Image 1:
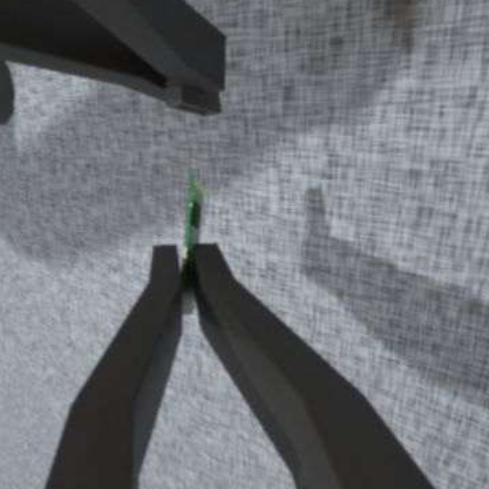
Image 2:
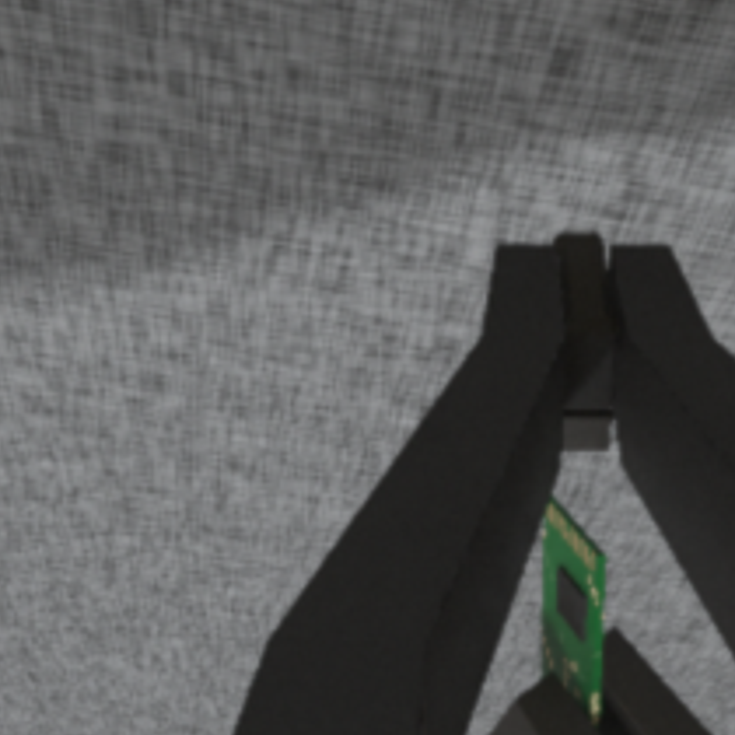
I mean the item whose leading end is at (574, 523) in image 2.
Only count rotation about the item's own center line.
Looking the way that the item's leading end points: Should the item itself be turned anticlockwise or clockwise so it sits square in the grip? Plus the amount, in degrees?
17° clockwise
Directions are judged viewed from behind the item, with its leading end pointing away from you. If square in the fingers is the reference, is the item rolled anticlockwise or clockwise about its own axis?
Anticlockwise
